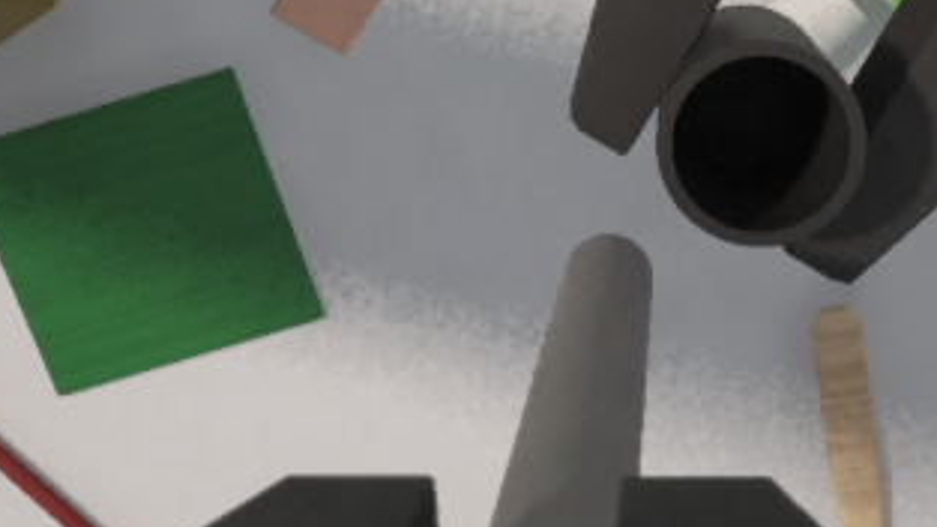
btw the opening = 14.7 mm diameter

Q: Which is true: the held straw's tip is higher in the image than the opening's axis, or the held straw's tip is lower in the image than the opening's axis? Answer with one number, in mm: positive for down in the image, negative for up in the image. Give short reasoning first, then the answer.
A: Leading end at [608, 277], opening at [761, 144]
Gap along the axis ≈ 2.4 mm
Pushed straight in, it lands at [609, 269]
Its miss has a component of 125.7 px down in the image
Scale that way ≈ 11.89 px/mm
Offset = 125.7 / 11.89 = 10.6 mm
Answer: 10.6
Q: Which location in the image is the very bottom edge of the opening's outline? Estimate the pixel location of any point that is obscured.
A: [760, 232]
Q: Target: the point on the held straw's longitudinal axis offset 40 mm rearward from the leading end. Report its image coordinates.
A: [576, 457]
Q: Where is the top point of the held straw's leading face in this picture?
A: [608, 233]
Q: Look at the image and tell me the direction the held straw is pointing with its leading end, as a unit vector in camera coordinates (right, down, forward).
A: [0.03, -0.15, 0.99]
